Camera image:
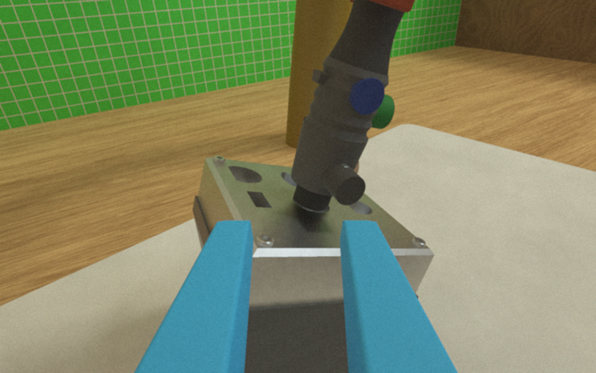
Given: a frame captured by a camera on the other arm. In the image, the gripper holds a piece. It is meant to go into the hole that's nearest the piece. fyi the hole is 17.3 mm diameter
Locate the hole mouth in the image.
(311, 202)
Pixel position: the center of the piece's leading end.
(310, 201)
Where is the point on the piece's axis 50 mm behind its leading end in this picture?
(349, 89)
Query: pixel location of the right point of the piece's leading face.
(326, 207)
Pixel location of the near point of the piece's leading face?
(308, 208)
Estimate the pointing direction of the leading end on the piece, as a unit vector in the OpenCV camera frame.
[-0.28, 0.87, 0.40]
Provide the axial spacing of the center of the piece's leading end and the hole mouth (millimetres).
1.6 mm
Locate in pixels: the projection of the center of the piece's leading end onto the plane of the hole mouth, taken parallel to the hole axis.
(309, 204)
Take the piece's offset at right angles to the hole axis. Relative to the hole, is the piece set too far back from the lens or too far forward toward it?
Too far forward toward the lens, 2.5 mm.
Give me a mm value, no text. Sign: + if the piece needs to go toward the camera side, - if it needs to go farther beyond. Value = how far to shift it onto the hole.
-2.5
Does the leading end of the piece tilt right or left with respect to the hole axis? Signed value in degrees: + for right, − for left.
-1
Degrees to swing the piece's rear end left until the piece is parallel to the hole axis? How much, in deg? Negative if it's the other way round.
1
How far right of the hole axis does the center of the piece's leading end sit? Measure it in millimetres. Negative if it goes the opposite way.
-0.5
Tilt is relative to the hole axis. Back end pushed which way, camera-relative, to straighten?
Away from the camera.
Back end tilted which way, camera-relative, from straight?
Toward the camera.
